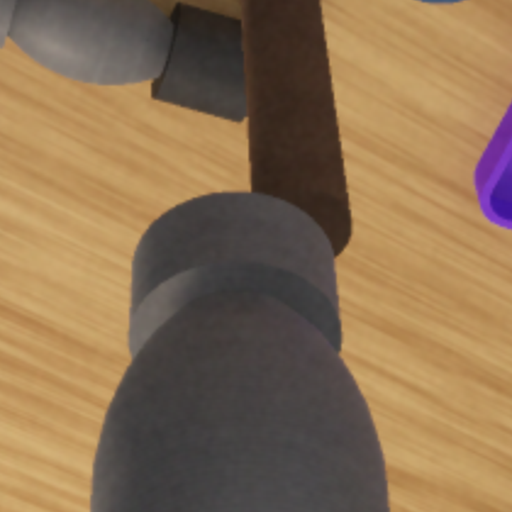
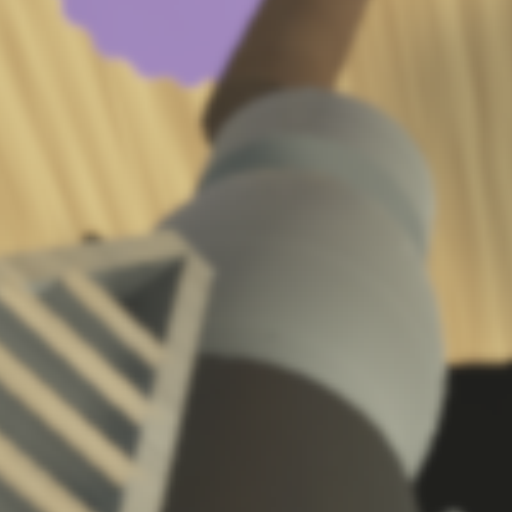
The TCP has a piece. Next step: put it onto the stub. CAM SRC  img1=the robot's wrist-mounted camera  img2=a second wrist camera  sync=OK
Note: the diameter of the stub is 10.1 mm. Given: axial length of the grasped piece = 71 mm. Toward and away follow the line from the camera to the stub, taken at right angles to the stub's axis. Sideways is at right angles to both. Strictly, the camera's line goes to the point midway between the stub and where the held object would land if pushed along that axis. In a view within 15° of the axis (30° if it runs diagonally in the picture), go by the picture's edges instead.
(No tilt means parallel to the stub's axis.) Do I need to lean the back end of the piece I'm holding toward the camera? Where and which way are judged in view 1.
Yes.

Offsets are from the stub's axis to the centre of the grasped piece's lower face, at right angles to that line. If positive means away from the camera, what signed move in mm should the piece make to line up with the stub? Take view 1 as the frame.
-1 mm

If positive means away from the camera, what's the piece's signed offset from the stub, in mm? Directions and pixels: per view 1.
+1 mm

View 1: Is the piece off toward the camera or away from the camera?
away from the camera

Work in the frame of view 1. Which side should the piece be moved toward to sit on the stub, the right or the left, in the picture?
right

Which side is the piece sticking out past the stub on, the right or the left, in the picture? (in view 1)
left
